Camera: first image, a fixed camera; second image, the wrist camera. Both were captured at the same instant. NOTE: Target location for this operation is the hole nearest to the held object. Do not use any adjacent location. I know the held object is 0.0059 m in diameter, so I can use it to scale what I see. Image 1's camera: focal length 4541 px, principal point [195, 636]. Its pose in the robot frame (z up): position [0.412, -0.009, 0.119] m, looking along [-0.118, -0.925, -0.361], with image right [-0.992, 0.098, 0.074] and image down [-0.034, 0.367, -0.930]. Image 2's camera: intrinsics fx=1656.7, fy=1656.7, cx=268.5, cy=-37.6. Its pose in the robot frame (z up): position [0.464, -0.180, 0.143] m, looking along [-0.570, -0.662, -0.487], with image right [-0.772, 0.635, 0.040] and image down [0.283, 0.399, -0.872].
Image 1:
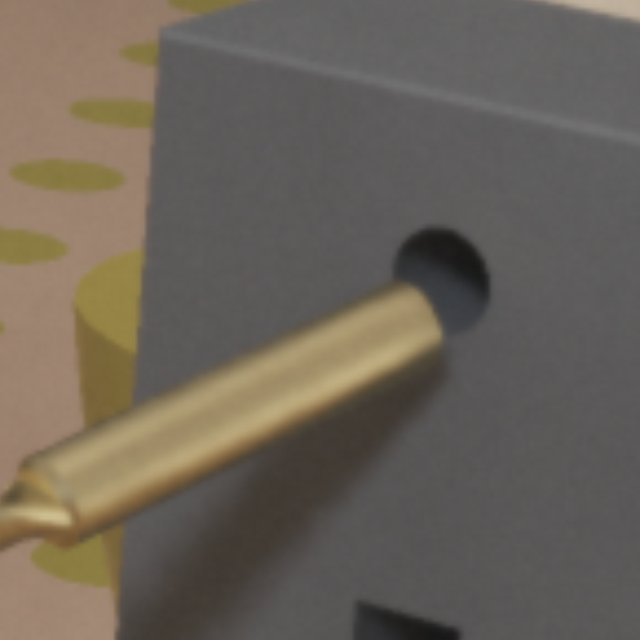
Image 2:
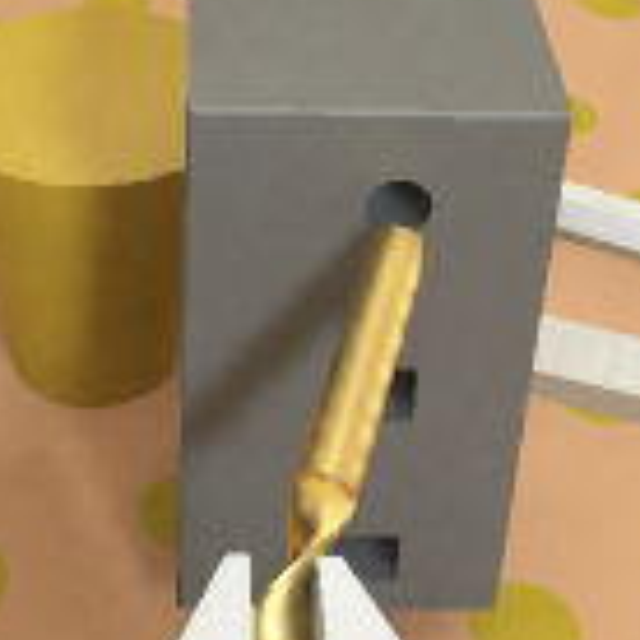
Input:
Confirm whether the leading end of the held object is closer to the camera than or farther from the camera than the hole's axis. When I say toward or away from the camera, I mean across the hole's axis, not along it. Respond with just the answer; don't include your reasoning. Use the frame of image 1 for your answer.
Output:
Farther
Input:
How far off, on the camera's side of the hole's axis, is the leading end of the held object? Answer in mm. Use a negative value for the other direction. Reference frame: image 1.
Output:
-1
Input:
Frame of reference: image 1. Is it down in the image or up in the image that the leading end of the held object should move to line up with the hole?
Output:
Up
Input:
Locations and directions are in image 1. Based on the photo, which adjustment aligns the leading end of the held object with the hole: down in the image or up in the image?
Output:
Up
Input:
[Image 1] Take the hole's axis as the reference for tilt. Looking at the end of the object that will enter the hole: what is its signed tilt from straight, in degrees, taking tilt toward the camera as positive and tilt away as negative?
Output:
23°
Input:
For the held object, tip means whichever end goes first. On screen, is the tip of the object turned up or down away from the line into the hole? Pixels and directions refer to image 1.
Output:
up
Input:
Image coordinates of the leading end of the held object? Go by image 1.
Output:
[416, 321]
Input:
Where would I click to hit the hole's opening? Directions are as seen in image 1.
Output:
[441, 282]
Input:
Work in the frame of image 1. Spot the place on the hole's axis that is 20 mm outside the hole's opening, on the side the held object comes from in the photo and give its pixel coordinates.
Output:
[271, 353]
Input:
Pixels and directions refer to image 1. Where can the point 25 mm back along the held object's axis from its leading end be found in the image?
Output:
[97, 478]
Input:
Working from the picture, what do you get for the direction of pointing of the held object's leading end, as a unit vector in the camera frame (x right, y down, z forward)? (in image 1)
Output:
[0.77, -0.40, 0.50]
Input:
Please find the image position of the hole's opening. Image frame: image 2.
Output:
[398, 207]
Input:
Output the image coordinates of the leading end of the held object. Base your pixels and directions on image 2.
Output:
[400, 240]
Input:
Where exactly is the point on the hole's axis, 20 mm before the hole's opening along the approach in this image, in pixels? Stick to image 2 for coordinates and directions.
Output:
[419, 342]
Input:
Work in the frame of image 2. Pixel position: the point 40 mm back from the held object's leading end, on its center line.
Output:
[289, 608]
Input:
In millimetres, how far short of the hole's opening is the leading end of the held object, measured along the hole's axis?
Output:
3 mm
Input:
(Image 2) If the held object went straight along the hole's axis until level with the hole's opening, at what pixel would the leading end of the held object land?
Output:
[398, 222]
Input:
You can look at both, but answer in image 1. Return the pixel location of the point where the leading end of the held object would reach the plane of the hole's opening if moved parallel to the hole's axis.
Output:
[439, 311]
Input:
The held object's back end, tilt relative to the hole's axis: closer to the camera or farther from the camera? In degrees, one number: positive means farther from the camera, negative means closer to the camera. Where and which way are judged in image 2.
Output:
+11
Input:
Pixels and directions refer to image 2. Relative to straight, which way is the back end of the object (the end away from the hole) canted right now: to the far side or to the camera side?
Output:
Far side
